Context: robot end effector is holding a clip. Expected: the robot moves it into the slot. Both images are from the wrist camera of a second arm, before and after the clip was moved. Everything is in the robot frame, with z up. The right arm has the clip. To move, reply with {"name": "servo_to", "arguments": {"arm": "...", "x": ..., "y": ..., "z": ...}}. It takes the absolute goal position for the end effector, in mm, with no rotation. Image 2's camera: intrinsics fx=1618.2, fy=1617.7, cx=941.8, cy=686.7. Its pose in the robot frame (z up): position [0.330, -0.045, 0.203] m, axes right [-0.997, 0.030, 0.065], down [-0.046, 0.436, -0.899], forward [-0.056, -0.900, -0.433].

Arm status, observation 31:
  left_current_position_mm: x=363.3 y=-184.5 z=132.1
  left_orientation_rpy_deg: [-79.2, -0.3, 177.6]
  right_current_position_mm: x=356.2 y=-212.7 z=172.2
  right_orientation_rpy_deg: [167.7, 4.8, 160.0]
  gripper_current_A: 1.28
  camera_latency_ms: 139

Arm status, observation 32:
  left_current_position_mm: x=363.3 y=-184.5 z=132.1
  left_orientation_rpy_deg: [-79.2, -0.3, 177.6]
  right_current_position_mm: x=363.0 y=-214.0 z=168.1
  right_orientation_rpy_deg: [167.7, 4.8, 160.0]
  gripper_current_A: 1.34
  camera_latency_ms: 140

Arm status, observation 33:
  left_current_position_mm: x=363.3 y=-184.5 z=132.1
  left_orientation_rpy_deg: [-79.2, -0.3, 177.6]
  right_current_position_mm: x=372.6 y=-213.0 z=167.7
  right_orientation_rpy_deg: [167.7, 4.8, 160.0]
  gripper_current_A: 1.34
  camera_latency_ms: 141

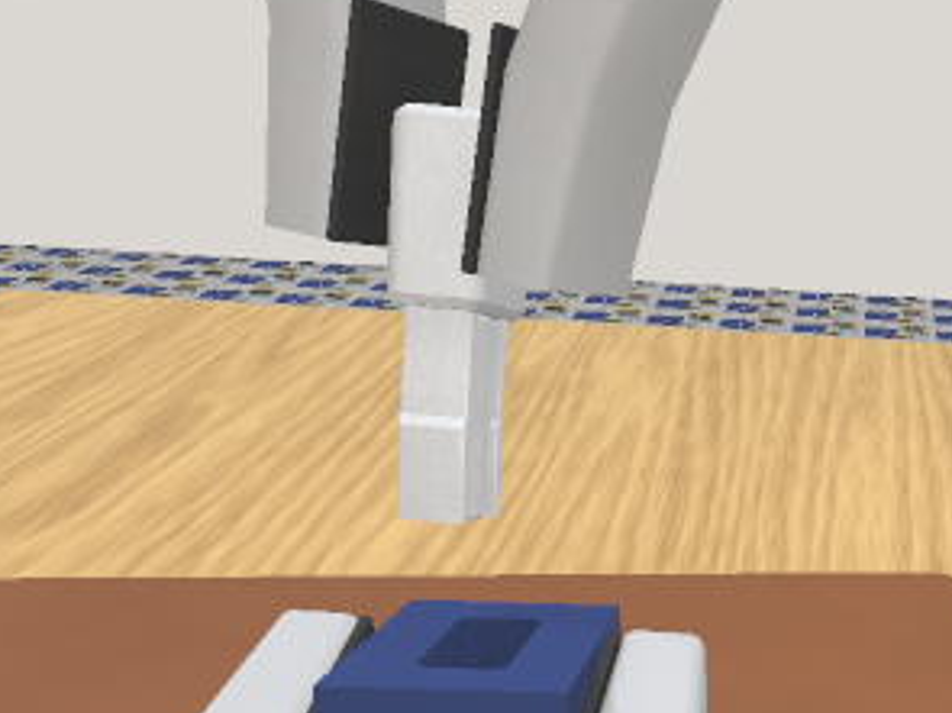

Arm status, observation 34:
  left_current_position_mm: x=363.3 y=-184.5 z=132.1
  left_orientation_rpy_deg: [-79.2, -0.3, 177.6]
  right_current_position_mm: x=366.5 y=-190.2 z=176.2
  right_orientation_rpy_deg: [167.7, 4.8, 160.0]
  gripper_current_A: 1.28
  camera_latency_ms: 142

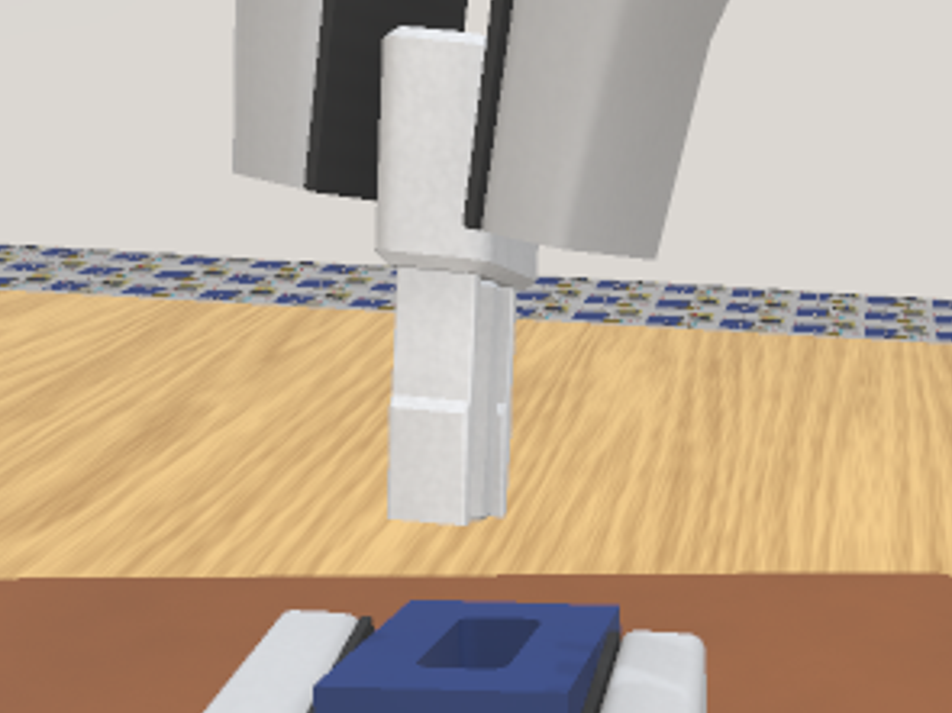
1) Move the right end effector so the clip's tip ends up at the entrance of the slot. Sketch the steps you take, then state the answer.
Now at x=366.5 y=-190.2 z=176.2
Move by x=-2.7 y=1.8 z=-11.3
x: 366.5 - 2.7 = 363.8
y: -190.2 + 1.8 = -188.4
z: 176.2 - 11.3 = 164.9
=> {"name": "servo_to", "arguments": {"arm": "right", "x": 363.8, "y": -188.4, "z": 164.9}}
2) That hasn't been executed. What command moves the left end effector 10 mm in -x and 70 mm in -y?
{"name": "servo_to", "arguments": {"arm": "left", "x": 353.3, "y": -254.5, "z": 132.1}}
